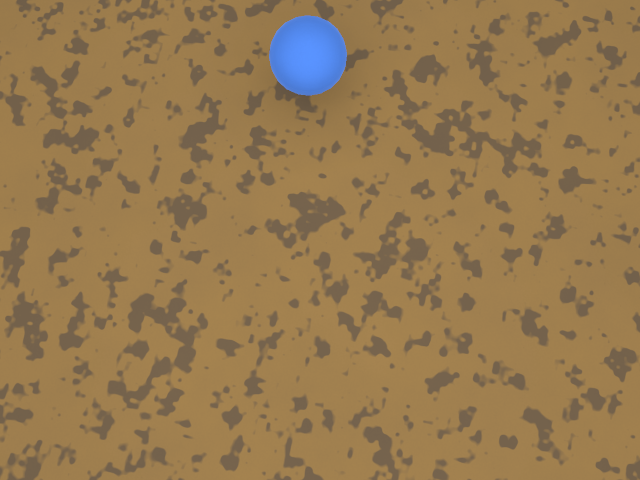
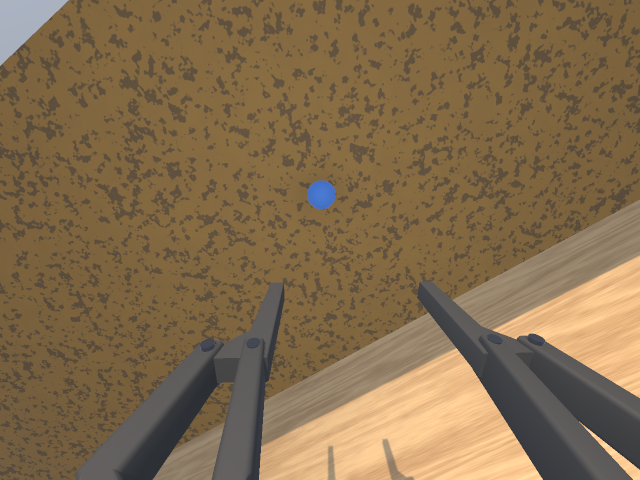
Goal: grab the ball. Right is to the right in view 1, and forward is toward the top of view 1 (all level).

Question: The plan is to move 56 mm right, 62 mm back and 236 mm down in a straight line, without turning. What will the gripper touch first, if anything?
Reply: The table
